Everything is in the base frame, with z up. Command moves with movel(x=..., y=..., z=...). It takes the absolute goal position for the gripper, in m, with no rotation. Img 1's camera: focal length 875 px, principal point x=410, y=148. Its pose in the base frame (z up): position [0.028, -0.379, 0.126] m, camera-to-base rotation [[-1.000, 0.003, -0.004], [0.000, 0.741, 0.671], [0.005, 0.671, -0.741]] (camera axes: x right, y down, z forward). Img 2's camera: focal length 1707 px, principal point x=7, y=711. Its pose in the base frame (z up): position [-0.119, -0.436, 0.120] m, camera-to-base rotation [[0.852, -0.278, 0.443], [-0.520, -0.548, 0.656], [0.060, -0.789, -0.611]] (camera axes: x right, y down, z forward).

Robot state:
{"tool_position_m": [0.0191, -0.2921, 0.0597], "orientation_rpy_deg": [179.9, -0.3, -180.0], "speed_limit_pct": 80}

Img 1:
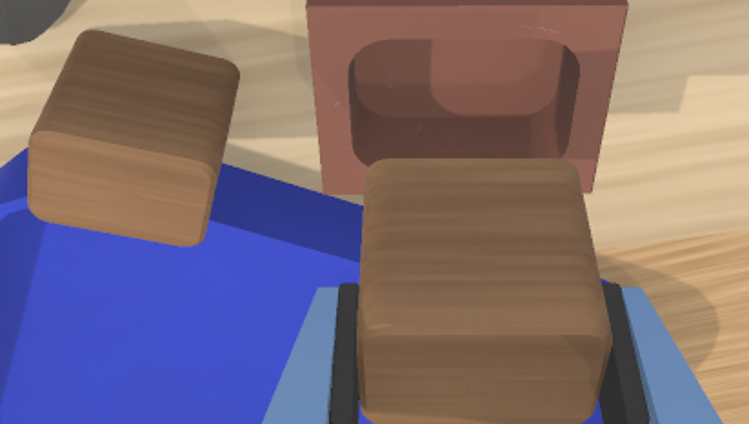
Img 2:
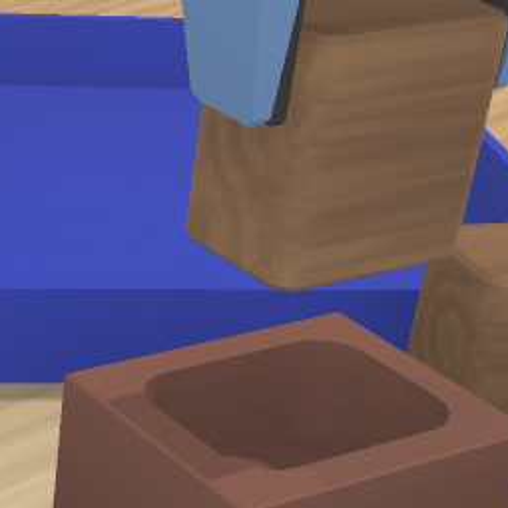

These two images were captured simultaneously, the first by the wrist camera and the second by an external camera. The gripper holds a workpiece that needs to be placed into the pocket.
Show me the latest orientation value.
[179.9, -0.3, -180.0]

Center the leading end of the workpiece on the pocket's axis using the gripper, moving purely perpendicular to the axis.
movel(x=0.0191, y=-0.2930, z=0.0597)
